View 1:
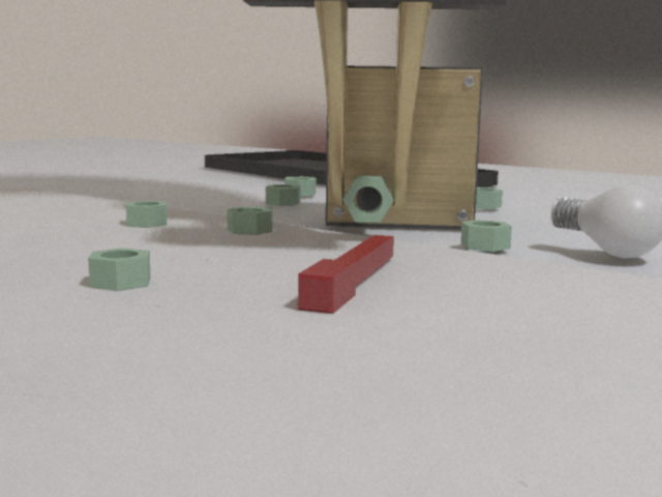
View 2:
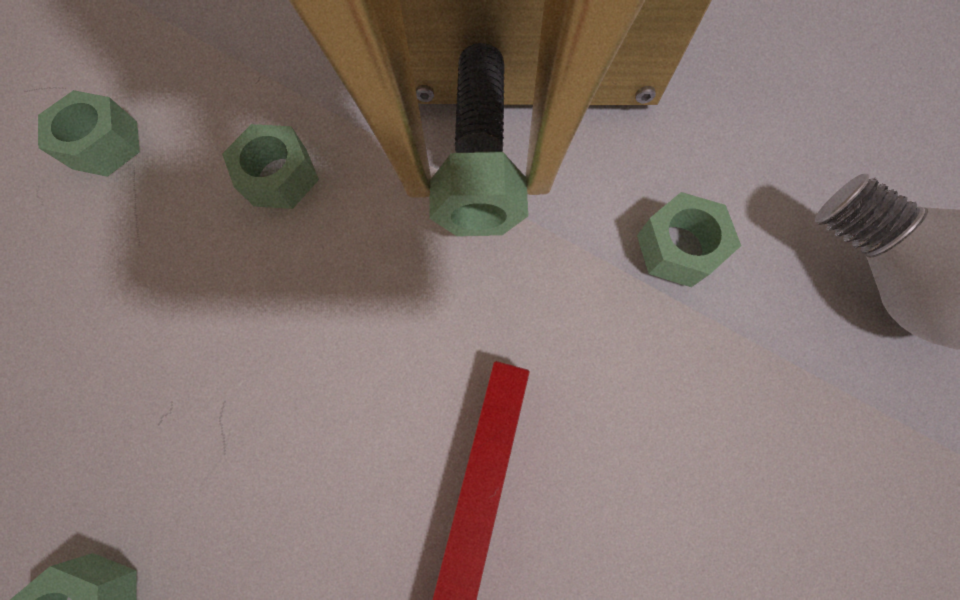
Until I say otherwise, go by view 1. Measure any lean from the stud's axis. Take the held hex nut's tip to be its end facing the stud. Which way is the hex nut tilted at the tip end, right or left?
Left
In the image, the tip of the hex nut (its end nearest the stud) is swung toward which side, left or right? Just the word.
left
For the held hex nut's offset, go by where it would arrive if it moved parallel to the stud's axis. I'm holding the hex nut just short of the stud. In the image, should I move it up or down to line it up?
down
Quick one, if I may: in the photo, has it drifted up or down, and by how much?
Up, 1.8 mm
